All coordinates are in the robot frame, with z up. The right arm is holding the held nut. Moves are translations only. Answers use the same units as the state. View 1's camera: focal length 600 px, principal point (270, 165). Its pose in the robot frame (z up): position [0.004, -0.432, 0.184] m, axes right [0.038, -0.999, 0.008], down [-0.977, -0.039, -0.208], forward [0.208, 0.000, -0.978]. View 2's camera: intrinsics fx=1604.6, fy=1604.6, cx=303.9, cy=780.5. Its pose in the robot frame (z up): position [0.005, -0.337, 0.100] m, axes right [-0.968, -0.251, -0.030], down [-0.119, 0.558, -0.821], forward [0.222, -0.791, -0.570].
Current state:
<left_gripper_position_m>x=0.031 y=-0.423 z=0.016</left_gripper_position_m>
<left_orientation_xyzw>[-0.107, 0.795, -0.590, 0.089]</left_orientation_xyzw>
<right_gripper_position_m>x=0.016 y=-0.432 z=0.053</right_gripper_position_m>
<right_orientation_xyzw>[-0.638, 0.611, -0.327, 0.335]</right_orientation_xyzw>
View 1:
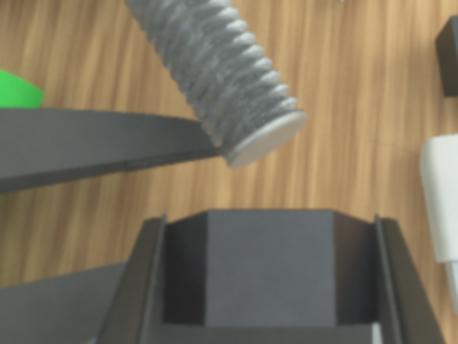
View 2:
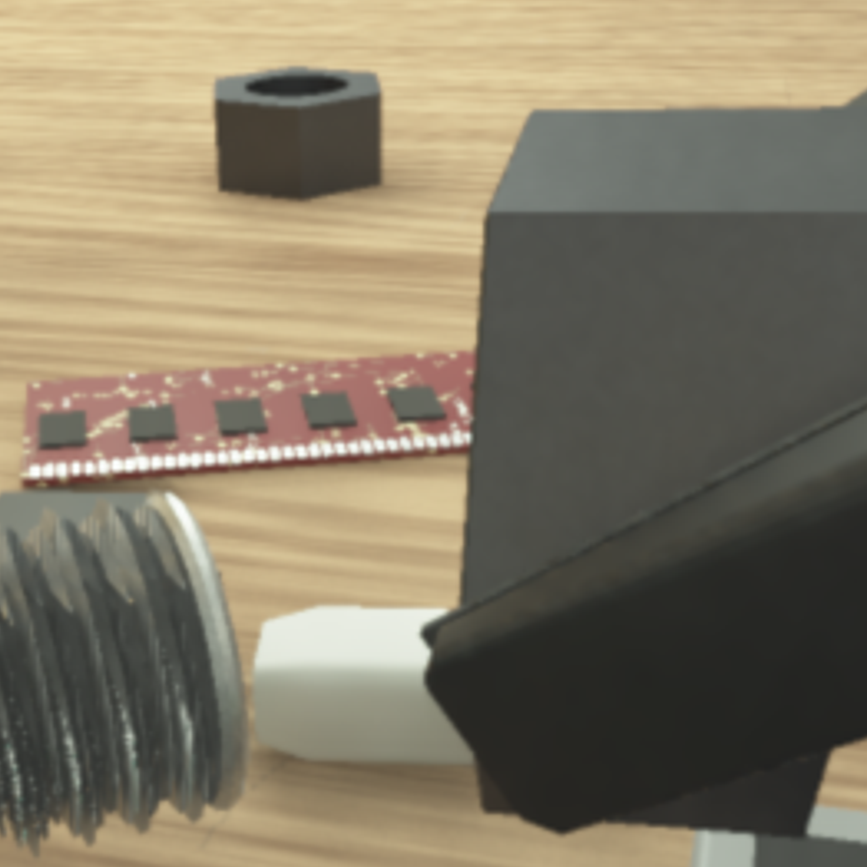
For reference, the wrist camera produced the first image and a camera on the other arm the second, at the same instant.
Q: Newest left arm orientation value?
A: [-0.107, 0.795, -0.590, 0.089]
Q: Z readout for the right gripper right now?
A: 0.053
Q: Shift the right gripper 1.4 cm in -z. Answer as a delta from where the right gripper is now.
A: x=0.000 y=0.000 z=-0.014
